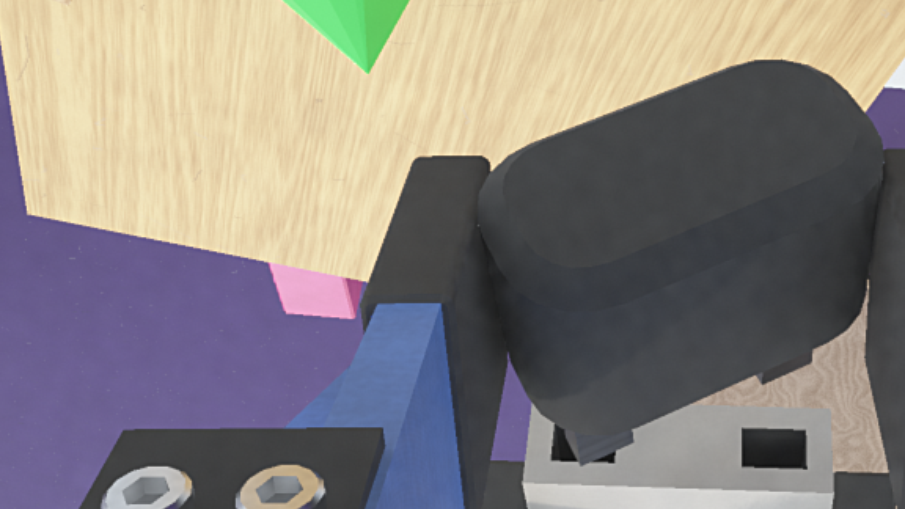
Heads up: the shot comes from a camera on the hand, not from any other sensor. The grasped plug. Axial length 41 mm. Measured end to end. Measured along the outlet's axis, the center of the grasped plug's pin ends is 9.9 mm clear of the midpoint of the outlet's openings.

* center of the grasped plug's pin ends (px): (690, 402)
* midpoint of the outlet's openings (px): (678, 445)
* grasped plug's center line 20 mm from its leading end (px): (686, 297)
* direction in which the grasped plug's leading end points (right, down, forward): [0.05, 0.63, 0.78]
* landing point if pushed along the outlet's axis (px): (691, 446)
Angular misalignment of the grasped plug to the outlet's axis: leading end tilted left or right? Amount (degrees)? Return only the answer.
1 deg right
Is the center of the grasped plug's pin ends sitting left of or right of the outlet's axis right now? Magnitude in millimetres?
1.4 mm right
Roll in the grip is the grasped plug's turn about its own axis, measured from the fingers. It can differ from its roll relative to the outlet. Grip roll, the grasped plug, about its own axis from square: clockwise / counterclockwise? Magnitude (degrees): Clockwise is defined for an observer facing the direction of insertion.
26 deg counterclockwise
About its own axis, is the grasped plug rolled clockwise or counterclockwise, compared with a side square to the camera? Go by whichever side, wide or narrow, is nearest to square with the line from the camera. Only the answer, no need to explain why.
counterclockwise
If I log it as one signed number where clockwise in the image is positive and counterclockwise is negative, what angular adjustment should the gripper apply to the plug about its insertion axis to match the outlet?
29°
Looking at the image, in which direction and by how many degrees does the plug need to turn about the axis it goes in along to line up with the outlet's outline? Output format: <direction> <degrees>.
clockwise 29
